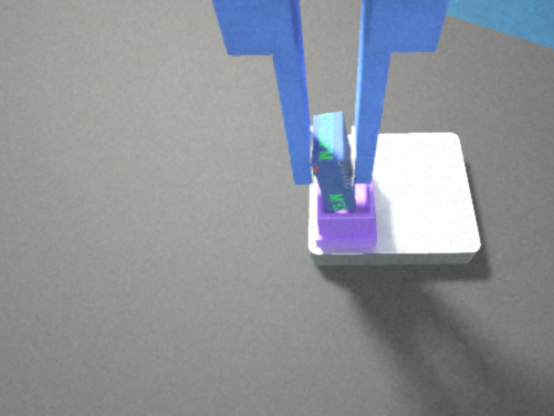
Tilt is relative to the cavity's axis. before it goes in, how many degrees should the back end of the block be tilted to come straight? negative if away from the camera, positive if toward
+6°

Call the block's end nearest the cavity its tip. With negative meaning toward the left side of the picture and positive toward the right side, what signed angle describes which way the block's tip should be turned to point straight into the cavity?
-9°

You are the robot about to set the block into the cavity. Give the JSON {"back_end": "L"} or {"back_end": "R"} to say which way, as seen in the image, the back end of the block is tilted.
{"back_end": "L"}

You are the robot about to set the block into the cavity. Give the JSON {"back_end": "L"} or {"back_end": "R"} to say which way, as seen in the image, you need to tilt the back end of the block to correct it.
{"back_end": "R"}

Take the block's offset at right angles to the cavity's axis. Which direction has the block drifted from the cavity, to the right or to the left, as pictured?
It has drifted to the left.

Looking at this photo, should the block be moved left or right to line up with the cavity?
It should be moved right.

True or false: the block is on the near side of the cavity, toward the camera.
True

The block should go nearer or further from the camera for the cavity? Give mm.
Further, 5.6 mm.
